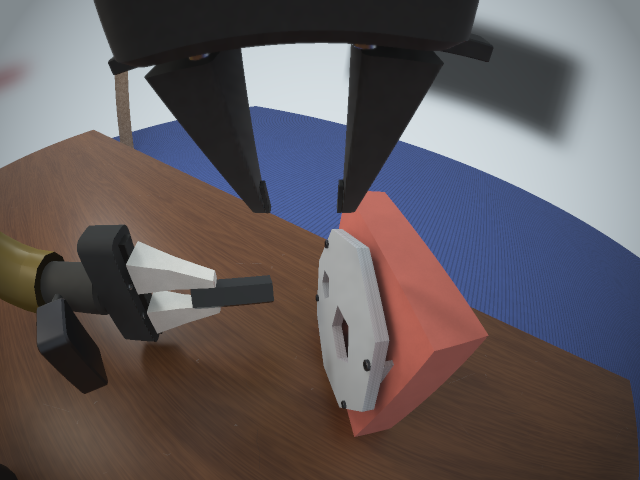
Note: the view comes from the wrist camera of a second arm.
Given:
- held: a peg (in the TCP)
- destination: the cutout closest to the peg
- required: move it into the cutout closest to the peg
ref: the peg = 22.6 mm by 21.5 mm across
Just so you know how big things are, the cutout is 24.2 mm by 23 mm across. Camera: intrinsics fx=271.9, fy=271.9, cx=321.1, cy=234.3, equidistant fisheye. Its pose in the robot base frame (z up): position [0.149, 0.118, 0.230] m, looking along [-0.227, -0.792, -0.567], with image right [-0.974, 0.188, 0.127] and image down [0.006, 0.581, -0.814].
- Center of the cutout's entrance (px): (325, 285)
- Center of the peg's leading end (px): (271, 289)
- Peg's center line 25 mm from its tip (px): (240, 292)
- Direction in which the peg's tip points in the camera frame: [0.95, -0.06, 0.31]
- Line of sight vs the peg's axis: 83°
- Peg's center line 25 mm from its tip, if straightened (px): (240, 290)
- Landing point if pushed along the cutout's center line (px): (324, 287)

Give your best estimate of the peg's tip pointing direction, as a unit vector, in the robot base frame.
[-0.99, -0.11, -0.01]

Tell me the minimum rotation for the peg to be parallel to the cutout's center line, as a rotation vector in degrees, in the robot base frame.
[0, 0, -6]

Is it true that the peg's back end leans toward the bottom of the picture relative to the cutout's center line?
Yes

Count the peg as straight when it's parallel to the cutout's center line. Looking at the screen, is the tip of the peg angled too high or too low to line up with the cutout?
Too high

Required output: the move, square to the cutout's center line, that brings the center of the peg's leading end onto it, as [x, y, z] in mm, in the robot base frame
[0.0, 1.2, 4.0]

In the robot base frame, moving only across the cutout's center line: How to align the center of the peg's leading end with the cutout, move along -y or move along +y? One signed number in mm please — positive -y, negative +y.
-1.2

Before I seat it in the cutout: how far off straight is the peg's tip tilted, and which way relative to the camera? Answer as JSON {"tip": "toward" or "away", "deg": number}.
{"tip": "away", "deg": 4}

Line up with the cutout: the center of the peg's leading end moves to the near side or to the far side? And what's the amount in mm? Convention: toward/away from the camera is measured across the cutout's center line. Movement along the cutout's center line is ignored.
Can't tell exactly from this view: somewhere between 6.0 mm to the near side and 8.0 mm to the far side. A closer look or another angle would help.
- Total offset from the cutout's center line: 4.2 mm
